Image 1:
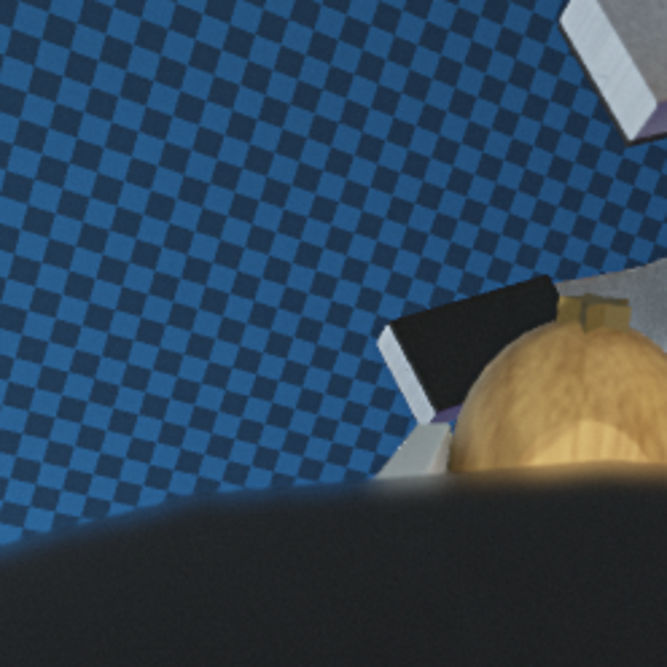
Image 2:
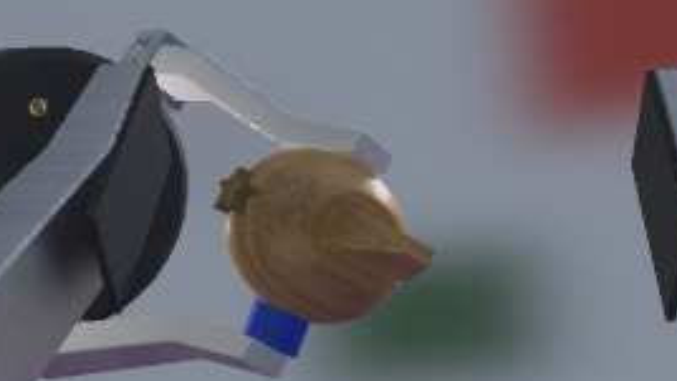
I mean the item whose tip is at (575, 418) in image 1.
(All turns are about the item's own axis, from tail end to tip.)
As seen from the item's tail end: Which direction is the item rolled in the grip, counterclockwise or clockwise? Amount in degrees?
clockwise, 6°
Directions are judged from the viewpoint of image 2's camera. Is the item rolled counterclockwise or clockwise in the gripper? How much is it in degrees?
counterclockwise, 6°
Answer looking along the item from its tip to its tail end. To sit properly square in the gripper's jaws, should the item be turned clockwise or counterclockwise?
clockwise
